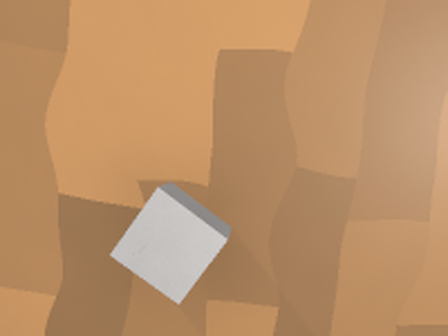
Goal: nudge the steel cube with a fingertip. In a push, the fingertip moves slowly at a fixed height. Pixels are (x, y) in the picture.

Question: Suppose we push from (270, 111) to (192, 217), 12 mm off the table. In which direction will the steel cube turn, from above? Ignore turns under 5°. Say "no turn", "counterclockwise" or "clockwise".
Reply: no turn
